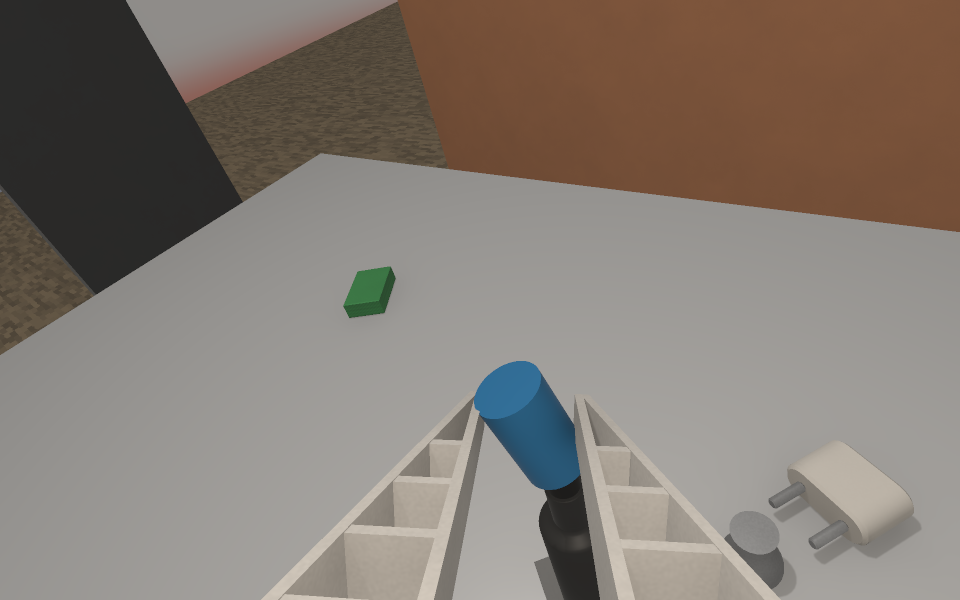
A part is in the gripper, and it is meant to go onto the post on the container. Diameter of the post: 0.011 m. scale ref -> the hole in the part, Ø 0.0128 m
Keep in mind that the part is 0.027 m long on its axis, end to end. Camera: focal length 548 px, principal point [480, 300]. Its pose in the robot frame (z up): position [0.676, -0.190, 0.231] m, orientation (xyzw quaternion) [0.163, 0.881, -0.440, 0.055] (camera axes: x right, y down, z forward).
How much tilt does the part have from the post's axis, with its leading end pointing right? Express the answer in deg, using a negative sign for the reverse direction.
14

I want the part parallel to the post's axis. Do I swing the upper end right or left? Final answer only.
right

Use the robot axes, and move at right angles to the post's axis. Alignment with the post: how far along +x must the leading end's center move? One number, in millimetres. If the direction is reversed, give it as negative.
-0.4

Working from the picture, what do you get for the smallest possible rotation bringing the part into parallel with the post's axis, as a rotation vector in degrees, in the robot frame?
[-8, -13, 0]

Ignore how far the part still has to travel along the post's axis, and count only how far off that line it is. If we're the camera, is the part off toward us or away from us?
toward us

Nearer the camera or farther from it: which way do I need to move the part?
Farther from it.

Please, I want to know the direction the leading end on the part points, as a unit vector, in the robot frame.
[-0.23, 0.14, -0.96]

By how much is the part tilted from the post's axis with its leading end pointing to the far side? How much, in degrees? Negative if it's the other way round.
-6

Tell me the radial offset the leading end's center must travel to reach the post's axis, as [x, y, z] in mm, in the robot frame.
[-0.4, -1.5, 0.0]

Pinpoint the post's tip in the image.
[563, 483]

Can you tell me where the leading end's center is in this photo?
[556, 460]

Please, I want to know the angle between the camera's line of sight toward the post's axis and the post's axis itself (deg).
33°

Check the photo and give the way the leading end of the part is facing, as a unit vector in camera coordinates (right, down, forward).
[0.48, 0.73, 0.49]

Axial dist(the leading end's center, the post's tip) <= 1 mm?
no

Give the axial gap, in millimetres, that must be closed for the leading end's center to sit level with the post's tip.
13.0 mm

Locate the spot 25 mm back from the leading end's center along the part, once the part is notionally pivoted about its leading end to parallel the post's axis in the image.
[539, 395]

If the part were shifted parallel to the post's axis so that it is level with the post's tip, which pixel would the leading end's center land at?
[564, 488]

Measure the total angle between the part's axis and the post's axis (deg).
15°
